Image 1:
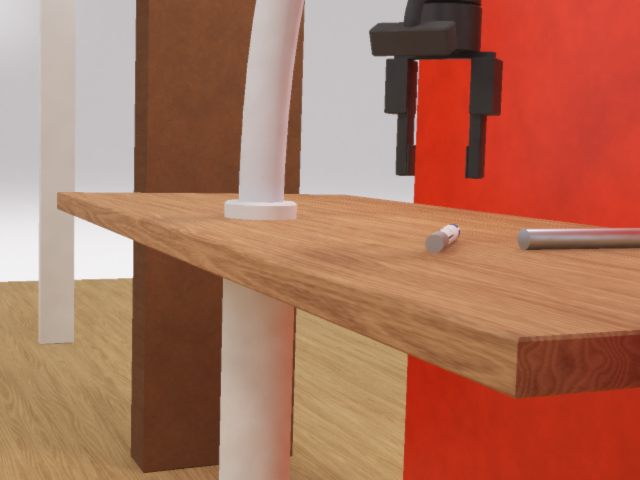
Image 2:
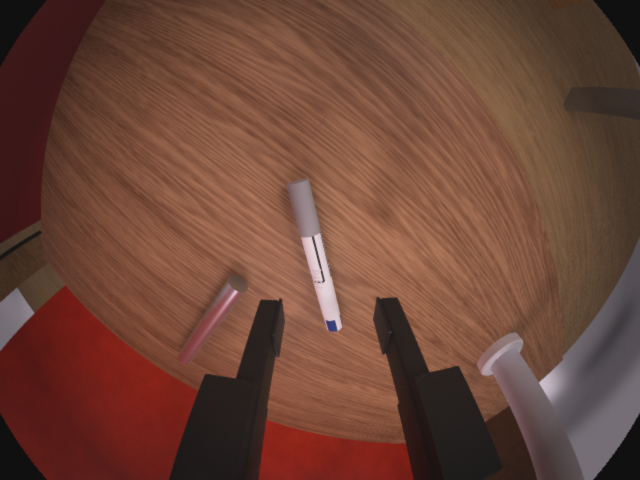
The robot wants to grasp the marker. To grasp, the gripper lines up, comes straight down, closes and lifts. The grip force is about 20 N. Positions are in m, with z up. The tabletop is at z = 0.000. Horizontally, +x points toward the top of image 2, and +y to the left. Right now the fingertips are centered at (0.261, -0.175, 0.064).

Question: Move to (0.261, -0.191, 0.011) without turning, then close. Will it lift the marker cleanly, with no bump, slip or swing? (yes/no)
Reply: no

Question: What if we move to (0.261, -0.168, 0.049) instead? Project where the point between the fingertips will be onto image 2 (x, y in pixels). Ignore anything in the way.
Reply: (317, 294)

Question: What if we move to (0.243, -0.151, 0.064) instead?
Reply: (292, 330)
